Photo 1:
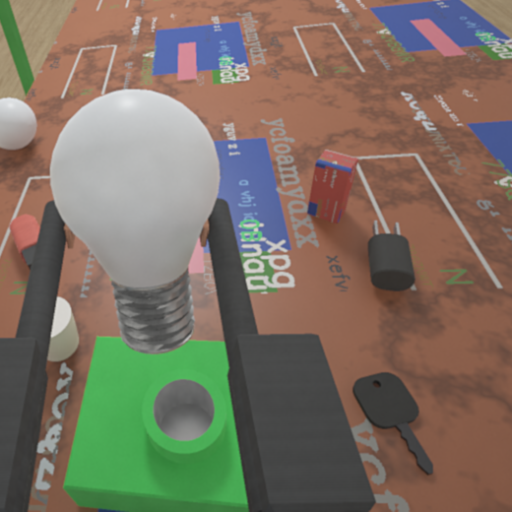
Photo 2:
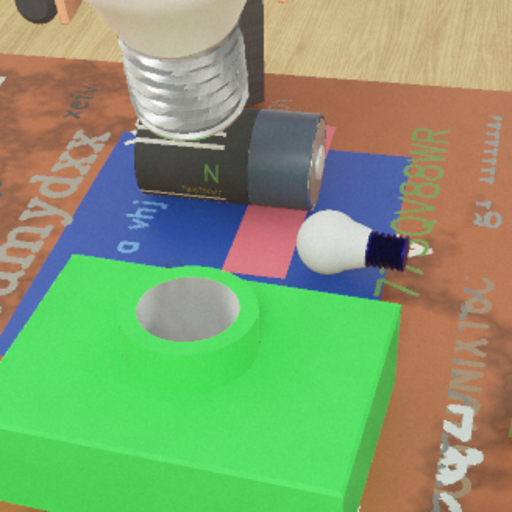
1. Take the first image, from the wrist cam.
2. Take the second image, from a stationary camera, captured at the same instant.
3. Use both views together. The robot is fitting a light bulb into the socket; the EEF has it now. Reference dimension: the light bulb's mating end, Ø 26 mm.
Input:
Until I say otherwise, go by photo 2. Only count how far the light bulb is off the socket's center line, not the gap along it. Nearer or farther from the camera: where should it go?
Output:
farther
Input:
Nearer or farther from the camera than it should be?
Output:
nearer
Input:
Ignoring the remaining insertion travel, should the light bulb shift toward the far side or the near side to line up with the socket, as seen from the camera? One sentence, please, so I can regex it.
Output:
It should shift toward the far side.
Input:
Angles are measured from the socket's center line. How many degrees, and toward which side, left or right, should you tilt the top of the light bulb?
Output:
4.0 degrees, right
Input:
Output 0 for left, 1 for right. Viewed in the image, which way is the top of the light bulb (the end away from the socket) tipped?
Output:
0
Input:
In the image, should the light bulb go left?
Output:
Yes
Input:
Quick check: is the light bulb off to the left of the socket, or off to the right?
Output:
It's off to the right.
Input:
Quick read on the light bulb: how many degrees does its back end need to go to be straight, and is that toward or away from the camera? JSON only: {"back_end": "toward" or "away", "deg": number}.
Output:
{"back_end": "away", "deg": 19.5}
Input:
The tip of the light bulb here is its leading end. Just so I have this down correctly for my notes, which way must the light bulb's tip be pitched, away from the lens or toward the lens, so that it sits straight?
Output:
Toward
